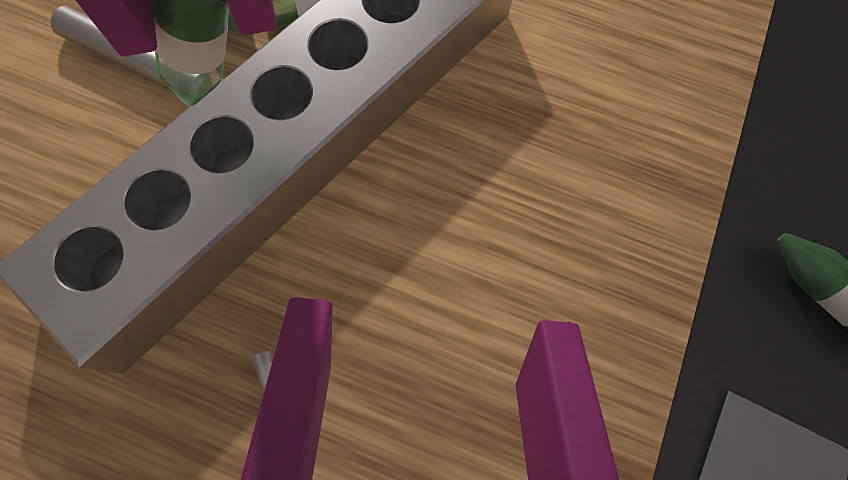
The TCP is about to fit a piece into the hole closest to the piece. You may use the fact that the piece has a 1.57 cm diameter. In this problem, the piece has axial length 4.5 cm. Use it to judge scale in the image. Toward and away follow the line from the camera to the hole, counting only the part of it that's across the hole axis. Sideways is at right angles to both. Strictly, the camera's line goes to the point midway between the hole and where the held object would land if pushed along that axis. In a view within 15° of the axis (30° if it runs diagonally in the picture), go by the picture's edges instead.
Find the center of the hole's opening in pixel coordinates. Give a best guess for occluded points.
(221, 143)
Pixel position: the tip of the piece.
(189, 99)
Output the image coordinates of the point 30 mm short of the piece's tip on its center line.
(190, 25)
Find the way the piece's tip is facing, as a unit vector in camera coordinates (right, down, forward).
[-0.36, 0.36, 0.86]
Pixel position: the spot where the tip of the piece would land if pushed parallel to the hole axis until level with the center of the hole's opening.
(217, 139)
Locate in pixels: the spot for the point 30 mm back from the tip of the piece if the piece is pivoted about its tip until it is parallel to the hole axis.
(140, 28)
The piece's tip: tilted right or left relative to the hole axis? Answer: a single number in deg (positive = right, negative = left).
-19
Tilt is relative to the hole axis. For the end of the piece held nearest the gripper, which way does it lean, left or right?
right
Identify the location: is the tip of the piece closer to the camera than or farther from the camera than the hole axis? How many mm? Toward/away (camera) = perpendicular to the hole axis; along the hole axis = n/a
Farther, 1.9 mm
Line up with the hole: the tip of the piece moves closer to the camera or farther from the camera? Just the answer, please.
Closer
